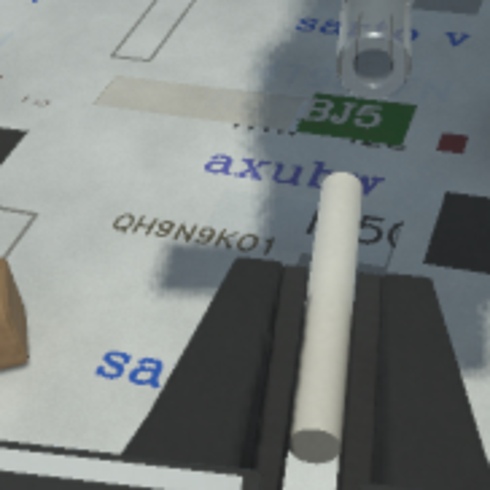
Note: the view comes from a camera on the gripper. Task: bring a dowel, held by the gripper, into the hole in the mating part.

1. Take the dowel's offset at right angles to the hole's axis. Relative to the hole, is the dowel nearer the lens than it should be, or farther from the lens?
Farther

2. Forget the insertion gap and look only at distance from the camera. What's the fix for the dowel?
Move it toward the camera.

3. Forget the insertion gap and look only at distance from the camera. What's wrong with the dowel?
Too far from the camera.

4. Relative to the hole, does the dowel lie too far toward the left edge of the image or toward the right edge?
It lies too far toward the left edge.
